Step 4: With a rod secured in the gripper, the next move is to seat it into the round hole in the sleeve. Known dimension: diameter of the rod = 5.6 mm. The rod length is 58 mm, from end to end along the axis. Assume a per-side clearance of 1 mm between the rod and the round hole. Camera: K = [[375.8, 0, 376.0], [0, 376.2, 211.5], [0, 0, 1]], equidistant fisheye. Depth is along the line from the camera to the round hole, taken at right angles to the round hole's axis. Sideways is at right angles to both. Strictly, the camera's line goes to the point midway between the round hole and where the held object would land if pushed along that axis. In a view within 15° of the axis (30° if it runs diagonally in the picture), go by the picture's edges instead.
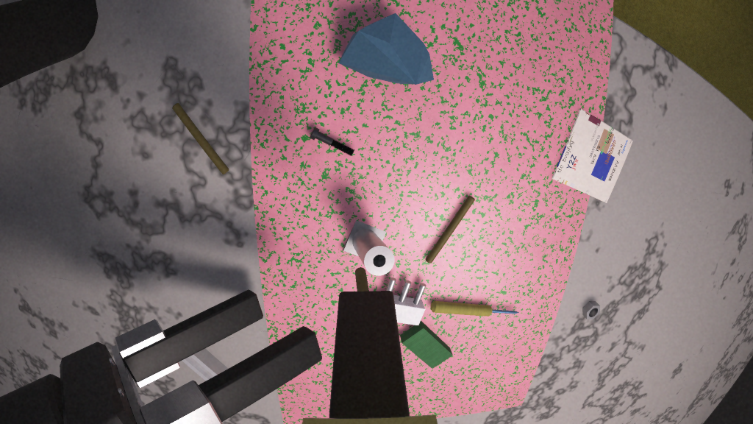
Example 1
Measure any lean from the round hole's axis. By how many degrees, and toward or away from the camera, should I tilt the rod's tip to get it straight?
5 degrees, away from the camera.
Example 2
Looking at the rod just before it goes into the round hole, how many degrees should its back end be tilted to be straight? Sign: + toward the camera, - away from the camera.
+5°
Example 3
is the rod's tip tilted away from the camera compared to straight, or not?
no
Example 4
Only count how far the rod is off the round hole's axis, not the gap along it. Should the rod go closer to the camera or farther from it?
Farther
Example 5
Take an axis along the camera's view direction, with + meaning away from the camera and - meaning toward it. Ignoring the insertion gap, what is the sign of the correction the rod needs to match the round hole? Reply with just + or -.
+
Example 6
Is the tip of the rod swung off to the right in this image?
Yes.
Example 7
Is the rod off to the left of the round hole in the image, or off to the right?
It's off to the left.
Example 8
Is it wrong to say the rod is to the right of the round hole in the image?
Yes
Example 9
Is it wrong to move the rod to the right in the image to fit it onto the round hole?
No
